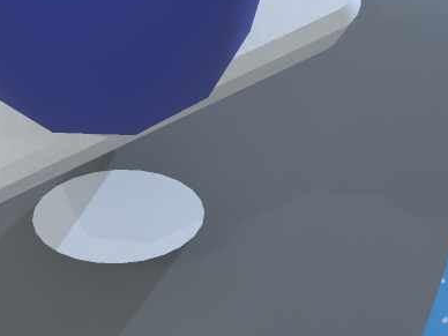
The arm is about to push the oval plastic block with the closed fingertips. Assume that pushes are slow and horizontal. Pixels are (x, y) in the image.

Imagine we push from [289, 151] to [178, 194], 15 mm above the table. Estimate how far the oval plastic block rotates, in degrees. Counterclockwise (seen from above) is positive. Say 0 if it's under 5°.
0
